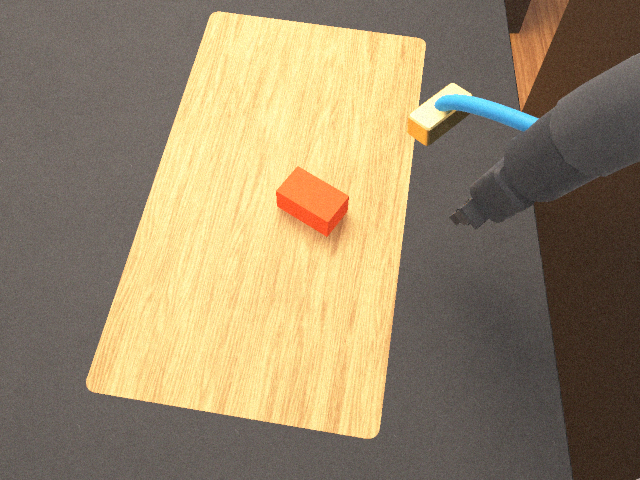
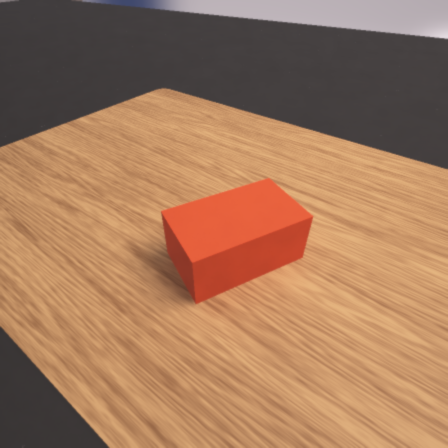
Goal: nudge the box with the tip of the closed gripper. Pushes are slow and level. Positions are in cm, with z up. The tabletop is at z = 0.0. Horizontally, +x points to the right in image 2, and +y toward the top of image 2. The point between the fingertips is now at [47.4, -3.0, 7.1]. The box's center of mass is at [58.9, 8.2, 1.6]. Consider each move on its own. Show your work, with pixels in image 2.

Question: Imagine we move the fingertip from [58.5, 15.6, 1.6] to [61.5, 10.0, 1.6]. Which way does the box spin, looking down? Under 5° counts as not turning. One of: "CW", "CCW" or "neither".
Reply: Center of mass: [235, 235]
Path: [227, 168] to [276, 216]
Looking along the push, its line passes 3.2 cm left of the center of mass.
Pushing on the left turns it clockwise.
Answer: CW

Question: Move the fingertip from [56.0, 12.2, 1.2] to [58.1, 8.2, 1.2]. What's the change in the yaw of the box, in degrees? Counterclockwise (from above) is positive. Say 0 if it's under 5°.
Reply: Center of mass: [235, 235]
Path: [190, 199] to [221, 240]
Looking along the push, its line passes 0.7 cm right of the center of mass.
Pushing on the right turns it counterclockwise.
Answer: 14

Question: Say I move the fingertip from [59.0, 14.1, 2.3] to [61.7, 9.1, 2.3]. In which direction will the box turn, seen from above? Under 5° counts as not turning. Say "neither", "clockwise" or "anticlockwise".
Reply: Center of mass: [235, 235]
Path: [235, 171] to [283, 217]
Looking along the push, its line passes 2.9 cm left of the center of mass.
Pushing on the left turns it clockwise.
Answer: clockwise

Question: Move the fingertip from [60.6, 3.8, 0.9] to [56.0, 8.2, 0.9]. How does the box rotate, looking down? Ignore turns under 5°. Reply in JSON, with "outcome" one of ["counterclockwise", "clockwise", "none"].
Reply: Center of mass: [235, 235]
Path: [273, 309] to [185, 244]
Looking along the push, its line passes 2.0 cm left of the center of mass.
Pushing on the left turns it clockwise.
Answer: {"outcome": "clockwise"}
